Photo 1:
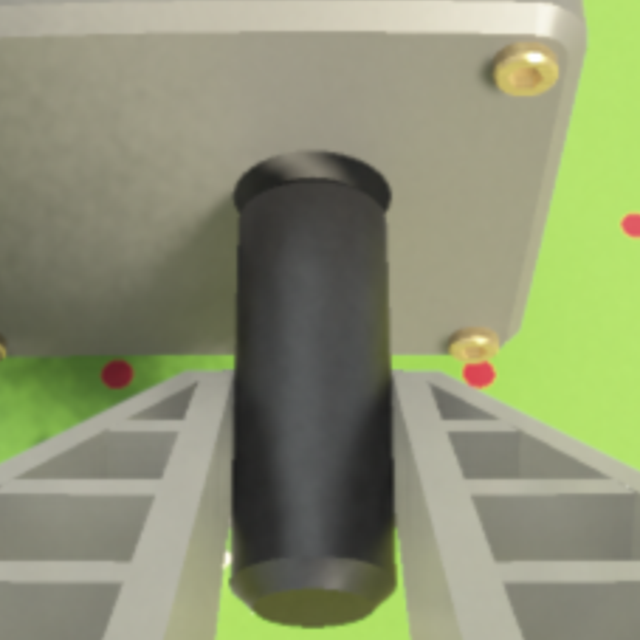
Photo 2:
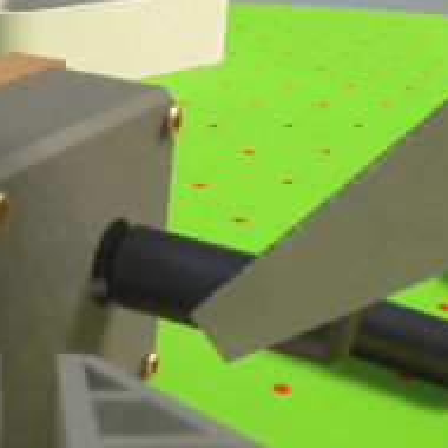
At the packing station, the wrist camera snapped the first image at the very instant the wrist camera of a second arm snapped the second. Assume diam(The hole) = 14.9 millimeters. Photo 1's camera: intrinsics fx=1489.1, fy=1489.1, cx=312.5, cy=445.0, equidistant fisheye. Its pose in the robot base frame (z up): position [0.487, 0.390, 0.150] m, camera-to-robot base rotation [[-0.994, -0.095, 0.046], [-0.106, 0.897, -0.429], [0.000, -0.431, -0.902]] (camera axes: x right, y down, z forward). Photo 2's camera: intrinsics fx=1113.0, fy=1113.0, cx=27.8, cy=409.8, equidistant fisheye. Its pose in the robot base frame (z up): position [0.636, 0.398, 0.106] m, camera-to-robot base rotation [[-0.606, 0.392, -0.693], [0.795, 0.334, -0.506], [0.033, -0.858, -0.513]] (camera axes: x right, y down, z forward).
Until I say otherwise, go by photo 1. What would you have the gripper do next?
It's lined up and straight, so slide it straight in.
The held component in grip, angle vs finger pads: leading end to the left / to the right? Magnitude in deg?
0.1° left
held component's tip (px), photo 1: (312, 207)
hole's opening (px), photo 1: (312, 198)
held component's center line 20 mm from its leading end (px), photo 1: (312, 399)
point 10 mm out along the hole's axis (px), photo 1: (312, 289)
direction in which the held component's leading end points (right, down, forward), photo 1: [0.00, -0.90, 0.43]
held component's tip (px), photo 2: (119, 262)
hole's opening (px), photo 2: (112, 262)
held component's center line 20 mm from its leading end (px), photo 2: (234, 294)
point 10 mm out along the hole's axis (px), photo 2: (168, 277)
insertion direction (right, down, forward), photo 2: [-0.85, -0.29, 0.43]
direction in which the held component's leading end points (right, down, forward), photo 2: [-0.86, -0.29, 0.43]
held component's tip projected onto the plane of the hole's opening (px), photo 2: (112, 261)
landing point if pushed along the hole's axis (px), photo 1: (312, 196)
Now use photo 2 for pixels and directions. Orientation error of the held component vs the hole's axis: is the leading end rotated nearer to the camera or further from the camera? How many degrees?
0.1° nearer
